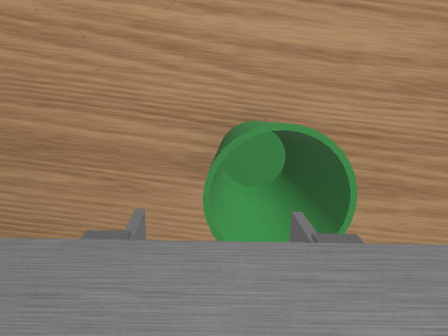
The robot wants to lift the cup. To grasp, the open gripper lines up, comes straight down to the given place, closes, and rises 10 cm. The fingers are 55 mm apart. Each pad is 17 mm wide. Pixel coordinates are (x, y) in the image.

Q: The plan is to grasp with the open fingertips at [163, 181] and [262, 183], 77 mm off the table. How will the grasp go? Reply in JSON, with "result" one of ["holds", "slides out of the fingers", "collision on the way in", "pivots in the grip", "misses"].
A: {"result": "holds"}
